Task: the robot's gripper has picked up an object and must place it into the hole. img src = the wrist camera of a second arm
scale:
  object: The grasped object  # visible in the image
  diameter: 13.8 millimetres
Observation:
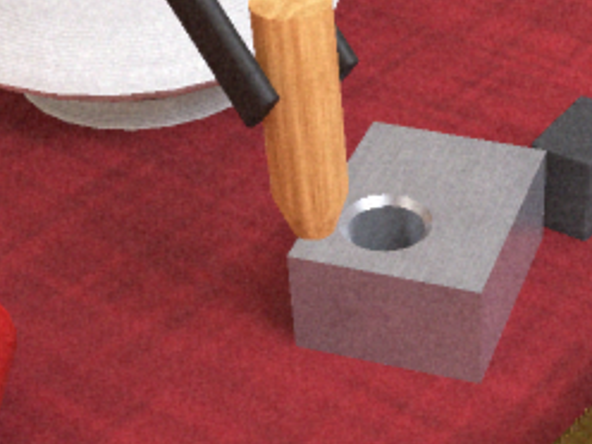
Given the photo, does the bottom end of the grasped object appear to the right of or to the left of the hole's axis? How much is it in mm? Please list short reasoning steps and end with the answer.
Bottom at (314, 228), hole at (385, 222)
Gap along the axis ≈ 15.9 mm
Pushed straight in, it lands at (319, 295)
Its miss has a component of 70.4 px to the left
Scale that way ≈ 5.14 px/mm
Offset = 70.4 / 5.14 = 13.7 mm
Answer: Left, 13.7 mm

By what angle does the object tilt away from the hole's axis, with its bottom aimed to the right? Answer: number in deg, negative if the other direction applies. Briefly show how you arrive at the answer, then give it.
Bottom at (314, 228)
30 mm back along its center line: (299, 84)
If it were straight, that would be at (302, 87)
The difference has a component of 3.7 px to the left
At about 5.93 px/mm, that's 3.7 / 5.93 = 0.6 mm
Its tail end leans asin(0.6 / 30) = 1° that way, so its bottom points to the right
Answer: 1

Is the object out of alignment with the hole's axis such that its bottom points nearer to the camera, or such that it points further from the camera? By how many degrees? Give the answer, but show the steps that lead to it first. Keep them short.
Bottom at (314, 228)
30 mm back along its center line: (299, 84)
If it were straight, that would be at (302, 87)
The difference has a component of 3.3 px further from the camera
At about 3.08 px/mm, that's 3.3 / 3.08 = 1.1 mm
Its tail end leans asin(1.1 / 30) = 2° that way, so its bottom points nearer to the camera
Answer: Nearer, 2°

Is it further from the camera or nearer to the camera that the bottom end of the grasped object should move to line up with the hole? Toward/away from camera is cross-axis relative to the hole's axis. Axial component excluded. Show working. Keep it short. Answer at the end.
Bottom at (314, 228), hole at (385, 222)
Gap along the axis ≈ 15.9 mm
Pushed straight in, it lands at (319, 295)
Its miss has a component of 68.4 px nearer to the camera
Scale that way ≈ 3.17 px/mm
Offset = 68.4 / 3.17 = 21.6 mm
Answer: Further

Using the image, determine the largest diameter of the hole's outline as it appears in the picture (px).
78 px

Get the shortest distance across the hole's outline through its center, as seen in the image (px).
46 px

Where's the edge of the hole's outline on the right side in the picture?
(424, 220)

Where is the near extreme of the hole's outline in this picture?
(388, 246)

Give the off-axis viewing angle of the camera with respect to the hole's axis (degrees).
53°

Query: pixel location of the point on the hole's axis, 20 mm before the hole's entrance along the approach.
(382, 139)

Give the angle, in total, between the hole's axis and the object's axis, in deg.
2°
